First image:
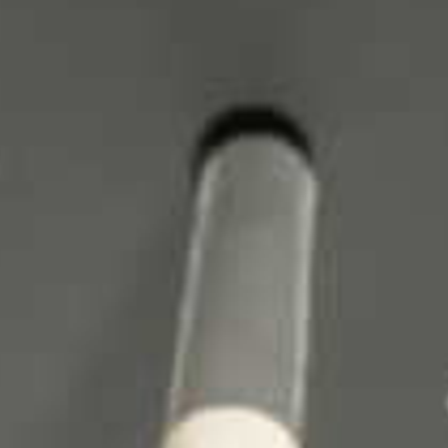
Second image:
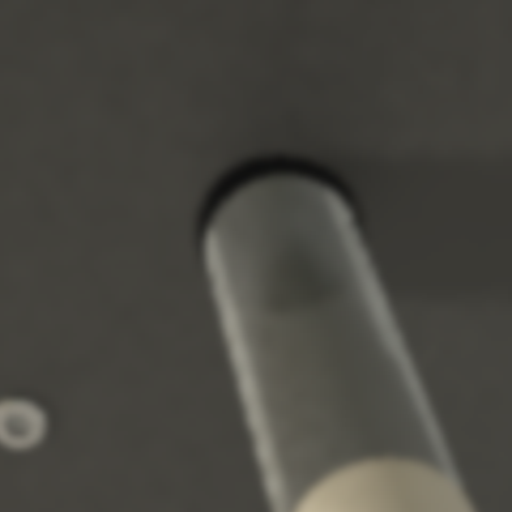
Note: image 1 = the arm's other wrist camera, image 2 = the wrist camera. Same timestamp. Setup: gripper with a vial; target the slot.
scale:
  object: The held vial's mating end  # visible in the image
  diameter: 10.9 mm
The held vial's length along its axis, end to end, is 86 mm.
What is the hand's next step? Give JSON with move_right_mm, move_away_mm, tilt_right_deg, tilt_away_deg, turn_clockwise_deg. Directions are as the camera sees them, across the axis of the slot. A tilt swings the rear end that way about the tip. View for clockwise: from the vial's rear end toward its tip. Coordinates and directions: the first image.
{"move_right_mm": -0.6, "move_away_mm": -0.3, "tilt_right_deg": 3, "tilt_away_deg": -6, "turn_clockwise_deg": 0}
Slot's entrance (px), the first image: (251, 167)
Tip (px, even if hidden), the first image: (258, 184)
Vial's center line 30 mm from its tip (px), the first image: (240, 370)
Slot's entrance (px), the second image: (281, 235)
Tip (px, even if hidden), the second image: (281, 245)
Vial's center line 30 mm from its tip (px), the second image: (347, 443)
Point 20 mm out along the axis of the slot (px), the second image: (285, 360)
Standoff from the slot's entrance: 3 mm
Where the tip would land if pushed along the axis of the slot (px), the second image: (280, 226)
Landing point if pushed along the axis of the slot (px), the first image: (258, 170)
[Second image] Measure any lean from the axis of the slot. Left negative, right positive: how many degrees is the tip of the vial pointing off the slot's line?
-7.0°
